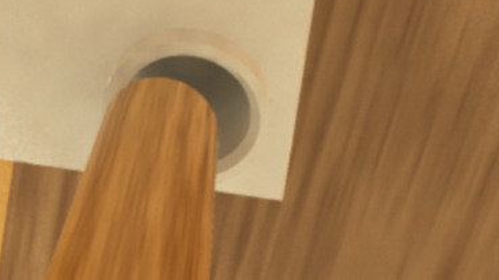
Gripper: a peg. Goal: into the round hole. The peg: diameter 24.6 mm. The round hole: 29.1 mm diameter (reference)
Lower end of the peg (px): (160, 132)
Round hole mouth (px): (185, 116)
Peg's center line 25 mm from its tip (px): (147, 193)
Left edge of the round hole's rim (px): (121, 105)
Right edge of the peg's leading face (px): (217, 142)
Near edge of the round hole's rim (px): (194, 60)
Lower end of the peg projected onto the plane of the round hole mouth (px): (165, 102)

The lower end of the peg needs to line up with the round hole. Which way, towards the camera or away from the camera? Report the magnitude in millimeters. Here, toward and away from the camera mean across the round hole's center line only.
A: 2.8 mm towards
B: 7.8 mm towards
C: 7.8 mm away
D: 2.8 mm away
D

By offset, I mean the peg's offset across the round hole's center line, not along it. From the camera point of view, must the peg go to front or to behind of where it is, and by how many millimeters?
To behind, 2.8 mm

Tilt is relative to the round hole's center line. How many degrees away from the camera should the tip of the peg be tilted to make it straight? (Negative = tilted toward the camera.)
-8°

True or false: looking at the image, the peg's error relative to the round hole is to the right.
False

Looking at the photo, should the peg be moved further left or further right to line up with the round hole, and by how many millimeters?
Further right, 4.9 mm
